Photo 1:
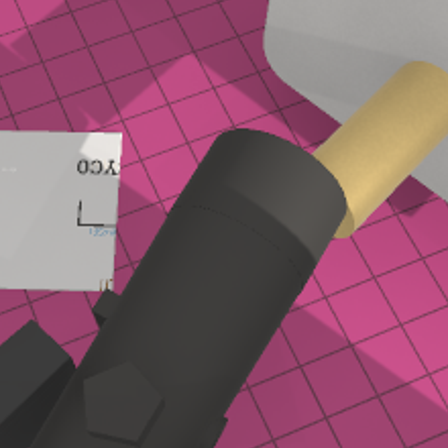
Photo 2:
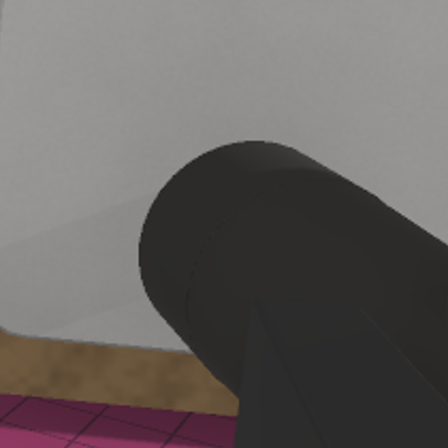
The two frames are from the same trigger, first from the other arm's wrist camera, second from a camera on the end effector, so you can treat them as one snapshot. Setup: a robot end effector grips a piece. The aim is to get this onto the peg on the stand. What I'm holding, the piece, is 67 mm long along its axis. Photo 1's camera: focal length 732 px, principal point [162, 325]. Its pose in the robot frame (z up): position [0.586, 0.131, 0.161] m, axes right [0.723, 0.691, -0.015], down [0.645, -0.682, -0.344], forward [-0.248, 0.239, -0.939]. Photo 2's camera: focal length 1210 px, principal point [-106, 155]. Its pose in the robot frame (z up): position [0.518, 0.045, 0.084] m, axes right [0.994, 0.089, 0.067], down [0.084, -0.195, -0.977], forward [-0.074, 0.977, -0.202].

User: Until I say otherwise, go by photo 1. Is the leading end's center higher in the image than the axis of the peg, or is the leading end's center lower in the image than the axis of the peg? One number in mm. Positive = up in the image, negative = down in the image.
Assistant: 8.7
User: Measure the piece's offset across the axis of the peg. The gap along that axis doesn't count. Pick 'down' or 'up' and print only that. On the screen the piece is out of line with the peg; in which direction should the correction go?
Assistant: down
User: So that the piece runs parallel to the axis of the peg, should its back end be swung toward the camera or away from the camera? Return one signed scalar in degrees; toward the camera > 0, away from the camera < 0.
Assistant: -0.1
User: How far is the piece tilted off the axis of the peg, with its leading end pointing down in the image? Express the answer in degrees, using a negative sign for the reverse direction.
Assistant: -13.3
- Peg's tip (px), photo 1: [319, 205]
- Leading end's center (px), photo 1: [278, 179]
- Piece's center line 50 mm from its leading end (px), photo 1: [136, 415]
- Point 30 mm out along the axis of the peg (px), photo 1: [210, 315]
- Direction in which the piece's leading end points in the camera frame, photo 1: [0.51, -0.83, 0.23]
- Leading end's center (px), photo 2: [241, 244]
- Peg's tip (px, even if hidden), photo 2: [295, 272]
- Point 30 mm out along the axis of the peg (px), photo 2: [362, 355]
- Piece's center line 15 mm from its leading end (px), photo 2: [294, 288]
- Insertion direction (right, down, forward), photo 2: [0.09, -0.20, 0.98]
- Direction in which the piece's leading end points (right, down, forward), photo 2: [-0.13, -0.26, 0.96]
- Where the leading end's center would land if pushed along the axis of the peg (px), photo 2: [237, 237]
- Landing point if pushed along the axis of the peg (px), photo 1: [290, 168]
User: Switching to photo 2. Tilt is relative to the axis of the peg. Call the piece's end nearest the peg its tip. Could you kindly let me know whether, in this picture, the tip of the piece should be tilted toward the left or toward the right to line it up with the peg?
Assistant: The tip should be tilted toward the right.
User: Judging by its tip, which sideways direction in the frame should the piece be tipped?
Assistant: Right
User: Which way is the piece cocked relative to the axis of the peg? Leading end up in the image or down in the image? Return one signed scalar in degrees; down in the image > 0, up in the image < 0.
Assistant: -4.1
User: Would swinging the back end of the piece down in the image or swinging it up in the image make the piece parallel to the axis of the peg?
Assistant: Up
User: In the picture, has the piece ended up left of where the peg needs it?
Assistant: Yes
